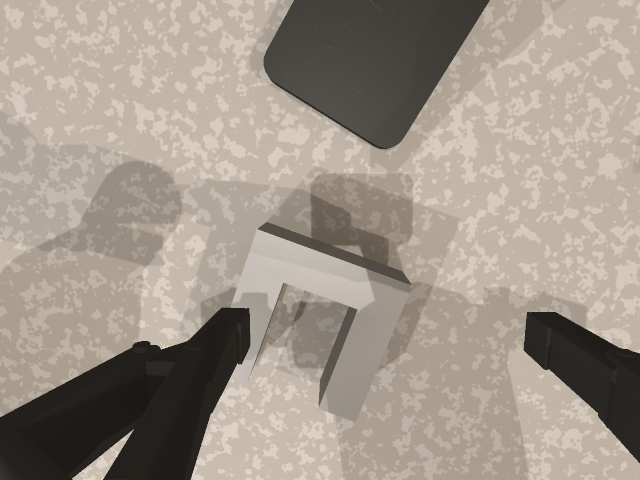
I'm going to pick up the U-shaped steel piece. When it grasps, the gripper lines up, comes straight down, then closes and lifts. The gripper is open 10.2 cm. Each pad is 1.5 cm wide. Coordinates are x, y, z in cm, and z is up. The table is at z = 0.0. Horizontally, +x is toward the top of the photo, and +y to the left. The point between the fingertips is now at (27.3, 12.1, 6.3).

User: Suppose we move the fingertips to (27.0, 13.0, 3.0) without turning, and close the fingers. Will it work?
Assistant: No.

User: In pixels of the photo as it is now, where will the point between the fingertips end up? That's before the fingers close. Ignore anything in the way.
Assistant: (356, 307)

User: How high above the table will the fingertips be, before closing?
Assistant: 3.0 cm
